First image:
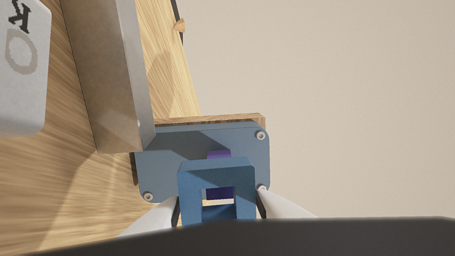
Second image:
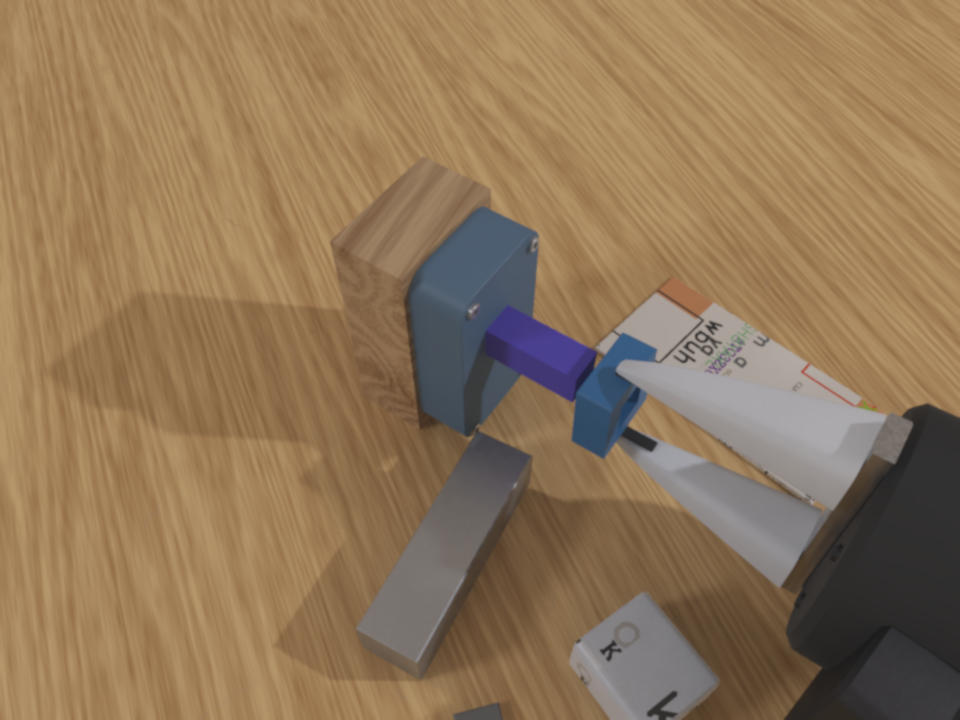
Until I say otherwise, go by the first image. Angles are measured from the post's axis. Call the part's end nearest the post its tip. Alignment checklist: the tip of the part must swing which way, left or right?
right
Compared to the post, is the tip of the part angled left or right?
Left.
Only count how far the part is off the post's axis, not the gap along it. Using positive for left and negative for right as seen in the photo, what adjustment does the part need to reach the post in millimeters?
-1.2 mm
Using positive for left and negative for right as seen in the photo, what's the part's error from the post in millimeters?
+1.2 mm
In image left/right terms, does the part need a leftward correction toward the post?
No
